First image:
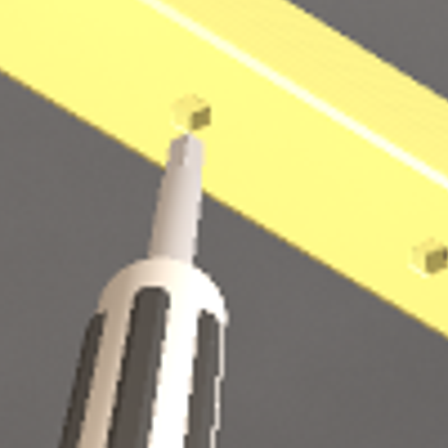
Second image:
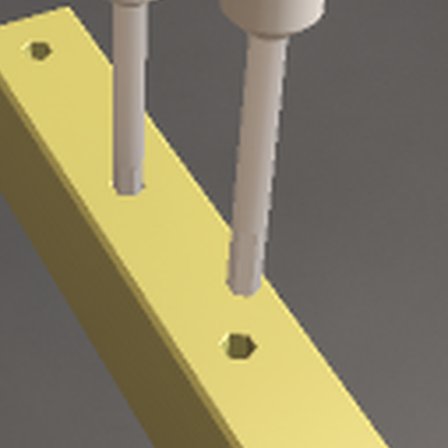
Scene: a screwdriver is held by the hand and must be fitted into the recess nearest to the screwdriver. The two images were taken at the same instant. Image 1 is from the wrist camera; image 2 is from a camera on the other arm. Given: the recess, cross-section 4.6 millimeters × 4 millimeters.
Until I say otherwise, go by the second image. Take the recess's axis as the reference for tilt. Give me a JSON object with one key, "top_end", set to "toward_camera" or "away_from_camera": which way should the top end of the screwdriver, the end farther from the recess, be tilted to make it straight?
{"top_end": "toward_camera"}
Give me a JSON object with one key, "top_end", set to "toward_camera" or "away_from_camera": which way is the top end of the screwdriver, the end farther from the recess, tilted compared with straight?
{"top_end": "away_from_camera"}
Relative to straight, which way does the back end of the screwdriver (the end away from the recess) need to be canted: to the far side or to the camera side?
Camera side
